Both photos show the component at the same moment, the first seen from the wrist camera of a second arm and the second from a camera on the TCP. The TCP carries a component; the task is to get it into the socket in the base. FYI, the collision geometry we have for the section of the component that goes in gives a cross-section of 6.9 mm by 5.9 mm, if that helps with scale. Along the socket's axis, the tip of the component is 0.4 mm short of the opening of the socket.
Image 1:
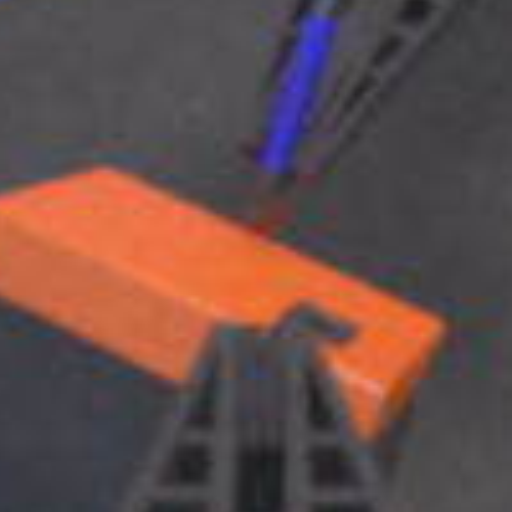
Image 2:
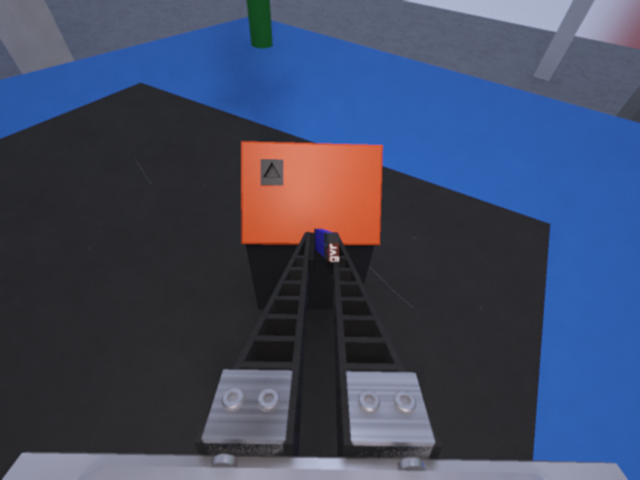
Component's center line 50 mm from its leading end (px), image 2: (331, 246)
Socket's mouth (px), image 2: (271, 172)
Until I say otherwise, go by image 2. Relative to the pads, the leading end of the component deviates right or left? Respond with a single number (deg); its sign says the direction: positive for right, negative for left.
-8
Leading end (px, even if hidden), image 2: (316, 237)
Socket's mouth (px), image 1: (322, 320)
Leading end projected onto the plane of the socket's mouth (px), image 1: (256, 234)
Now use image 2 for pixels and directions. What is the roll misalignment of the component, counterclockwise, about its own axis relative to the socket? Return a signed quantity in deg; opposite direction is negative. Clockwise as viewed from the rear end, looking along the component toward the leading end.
0
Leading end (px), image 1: (257, 232)
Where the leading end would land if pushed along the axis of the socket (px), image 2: (316, 237)
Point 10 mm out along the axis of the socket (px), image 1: (344, 267)
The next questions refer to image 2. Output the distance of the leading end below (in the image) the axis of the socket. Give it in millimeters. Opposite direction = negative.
+34
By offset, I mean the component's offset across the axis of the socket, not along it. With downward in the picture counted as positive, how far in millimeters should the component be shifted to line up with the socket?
-34 mm
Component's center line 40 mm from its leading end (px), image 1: (319, 36)
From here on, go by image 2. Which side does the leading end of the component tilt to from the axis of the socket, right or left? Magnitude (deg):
Left, 4°
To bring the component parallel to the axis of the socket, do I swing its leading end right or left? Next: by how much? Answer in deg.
Right, 4°
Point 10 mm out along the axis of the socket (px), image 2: (269, 169)
